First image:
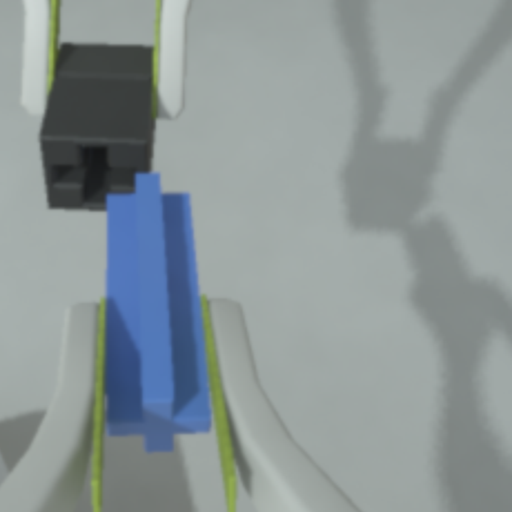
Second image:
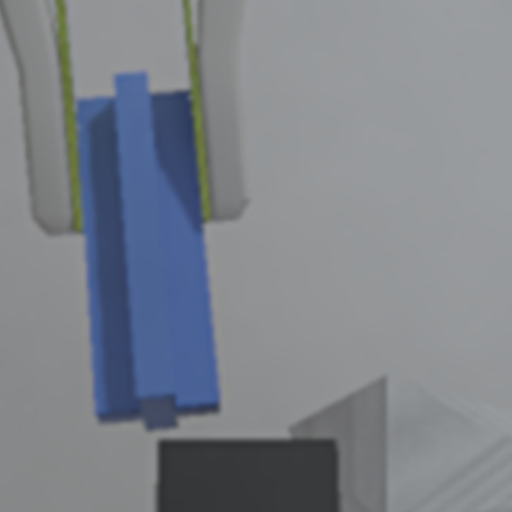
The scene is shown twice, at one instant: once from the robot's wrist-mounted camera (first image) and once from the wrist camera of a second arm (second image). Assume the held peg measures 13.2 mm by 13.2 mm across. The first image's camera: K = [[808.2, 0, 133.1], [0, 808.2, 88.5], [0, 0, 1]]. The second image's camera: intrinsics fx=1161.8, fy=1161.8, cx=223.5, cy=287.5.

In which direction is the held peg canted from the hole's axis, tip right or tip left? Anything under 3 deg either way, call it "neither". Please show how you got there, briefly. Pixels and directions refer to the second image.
Tip at [159, 415]
30 mm back along its center line: [139, 161]
If it were straight, that would be at [164, 160]
The difference has a component of 25.4 px left
At about 8.76 px/mm, that's 25.4 / 8.76 = 2.9 mm
Its rear end leans asin(2.9 / 30) = 6° that way, so its tip points right
So: Right
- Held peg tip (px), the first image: [148, 200]
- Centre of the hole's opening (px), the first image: [95, 177]
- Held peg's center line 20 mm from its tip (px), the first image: [153, 306]
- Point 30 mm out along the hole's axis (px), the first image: [70, 336]
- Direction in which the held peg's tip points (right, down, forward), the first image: [-0.02, -0.65, 0.76]
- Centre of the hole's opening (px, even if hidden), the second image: [245, 457]
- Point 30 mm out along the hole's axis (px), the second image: [244, 196]
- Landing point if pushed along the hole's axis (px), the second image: [158, 457]
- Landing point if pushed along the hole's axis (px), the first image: [149, 179]
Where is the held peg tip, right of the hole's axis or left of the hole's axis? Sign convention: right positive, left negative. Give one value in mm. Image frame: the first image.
+9.0
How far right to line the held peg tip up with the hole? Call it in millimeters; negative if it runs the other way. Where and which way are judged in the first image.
-9.0
